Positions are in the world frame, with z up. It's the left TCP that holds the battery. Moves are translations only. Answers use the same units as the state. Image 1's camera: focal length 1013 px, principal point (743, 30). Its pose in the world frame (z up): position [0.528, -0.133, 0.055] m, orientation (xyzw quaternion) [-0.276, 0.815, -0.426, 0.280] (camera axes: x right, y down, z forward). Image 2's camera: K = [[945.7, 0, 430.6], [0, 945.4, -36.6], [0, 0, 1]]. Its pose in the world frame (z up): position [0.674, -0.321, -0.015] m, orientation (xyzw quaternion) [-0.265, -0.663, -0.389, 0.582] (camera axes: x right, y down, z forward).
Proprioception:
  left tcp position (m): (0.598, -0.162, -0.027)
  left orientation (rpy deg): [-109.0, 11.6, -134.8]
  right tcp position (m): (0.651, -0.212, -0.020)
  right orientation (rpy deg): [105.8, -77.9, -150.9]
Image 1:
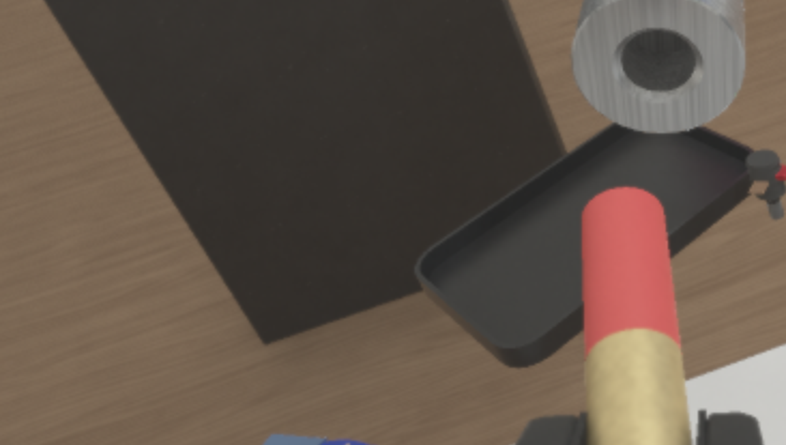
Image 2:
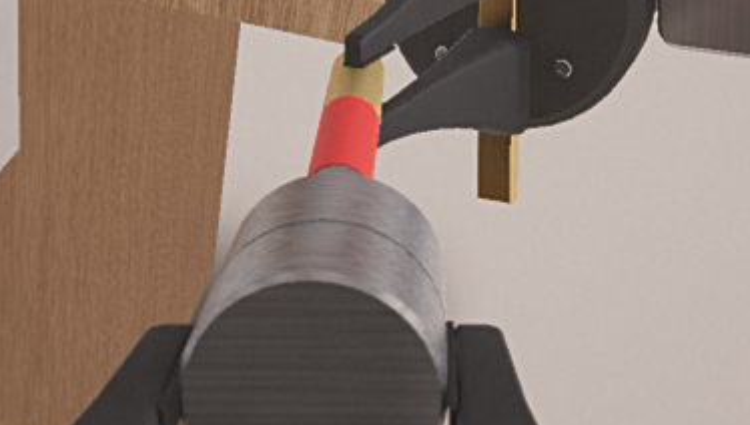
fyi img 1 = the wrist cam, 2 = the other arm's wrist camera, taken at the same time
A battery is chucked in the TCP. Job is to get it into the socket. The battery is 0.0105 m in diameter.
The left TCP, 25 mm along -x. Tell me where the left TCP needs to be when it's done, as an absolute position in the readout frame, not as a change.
(0.573, -0.162, -0.027)
